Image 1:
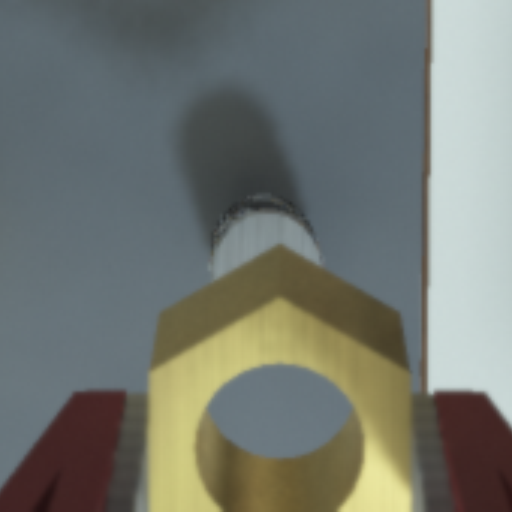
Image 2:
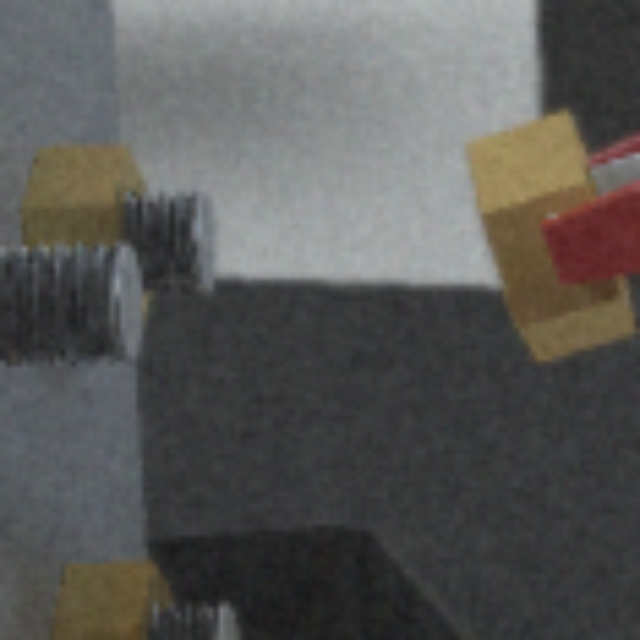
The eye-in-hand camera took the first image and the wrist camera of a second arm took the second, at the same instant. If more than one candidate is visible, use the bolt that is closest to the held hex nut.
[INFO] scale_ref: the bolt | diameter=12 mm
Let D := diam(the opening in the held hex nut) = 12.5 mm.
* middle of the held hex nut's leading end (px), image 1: (279, 380)
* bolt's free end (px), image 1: (267, 269)
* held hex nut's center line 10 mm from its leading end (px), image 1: (279, 447)
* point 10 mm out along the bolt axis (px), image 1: (270, 283)
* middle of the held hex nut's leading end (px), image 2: (500, 254)
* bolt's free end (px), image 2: (131, 303)
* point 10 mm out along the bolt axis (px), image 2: (234, 301)
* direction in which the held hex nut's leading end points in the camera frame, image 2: [-0.95, 0.29, 0.11]
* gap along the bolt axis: 35.6 mm
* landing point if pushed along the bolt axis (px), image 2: (128, 263)
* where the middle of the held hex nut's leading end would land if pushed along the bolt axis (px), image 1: (266, 310)

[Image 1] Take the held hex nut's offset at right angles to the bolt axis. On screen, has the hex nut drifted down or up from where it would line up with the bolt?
Down

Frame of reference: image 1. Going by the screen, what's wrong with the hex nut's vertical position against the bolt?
It's low

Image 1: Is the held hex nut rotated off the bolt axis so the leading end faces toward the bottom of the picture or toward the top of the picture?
up

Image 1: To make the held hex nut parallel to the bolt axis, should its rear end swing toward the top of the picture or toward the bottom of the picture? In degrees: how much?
15.8° up

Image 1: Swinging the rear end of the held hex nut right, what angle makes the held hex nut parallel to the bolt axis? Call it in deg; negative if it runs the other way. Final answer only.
2.0

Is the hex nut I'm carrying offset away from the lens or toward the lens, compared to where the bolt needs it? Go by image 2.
It's offset toward the lens.
